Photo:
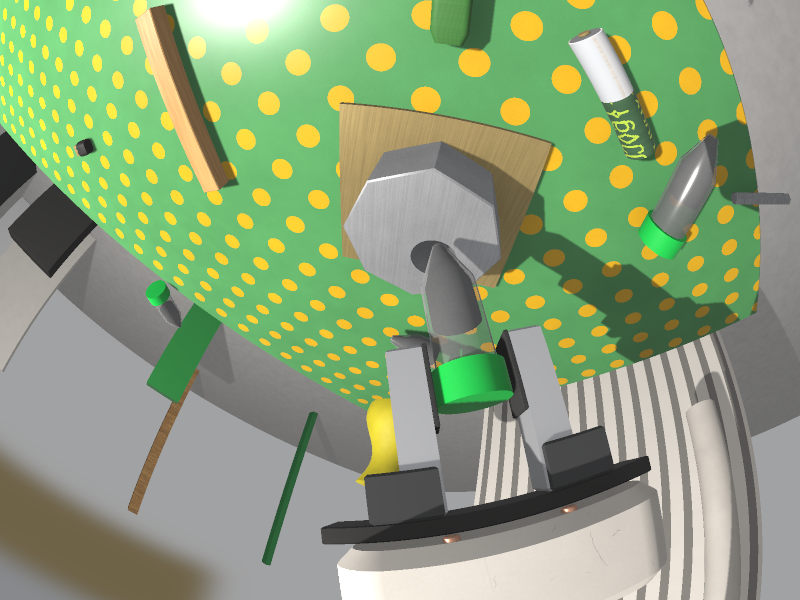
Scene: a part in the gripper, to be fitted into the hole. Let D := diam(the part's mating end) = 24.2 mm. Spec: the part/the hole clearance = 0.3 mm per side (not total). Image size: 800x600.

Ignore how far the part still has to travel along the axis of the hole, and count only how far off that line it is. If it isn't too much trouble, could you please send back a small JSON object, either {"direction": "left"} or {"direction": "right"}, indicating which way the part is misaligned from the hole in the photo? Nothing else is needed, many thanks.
{"direction": "right"}
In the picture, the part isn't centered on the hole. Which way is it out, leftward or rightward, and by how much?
Rightward, 1 mm
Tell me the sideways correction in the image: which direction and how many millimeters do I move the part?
Left, 1 mm
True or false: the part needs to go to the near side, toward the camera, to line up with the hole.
False
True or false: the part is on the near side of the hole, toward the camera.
True
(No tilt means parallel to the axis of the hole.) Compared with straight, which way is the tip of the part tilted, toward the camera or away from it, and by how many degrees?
Toward the camera, 7.7°
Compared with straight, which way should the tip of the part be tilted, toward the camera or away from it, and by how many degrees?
Away from the camera, 7.7°
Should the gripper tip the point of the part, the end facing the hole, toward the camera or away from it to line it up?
Away from it
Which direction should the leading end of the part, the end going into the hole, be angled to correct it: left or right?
right
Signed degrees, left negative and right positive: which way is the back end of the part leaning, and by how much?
+18.9°
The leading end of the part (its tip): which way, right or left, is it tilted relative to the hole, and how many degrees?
Left, 18.9°
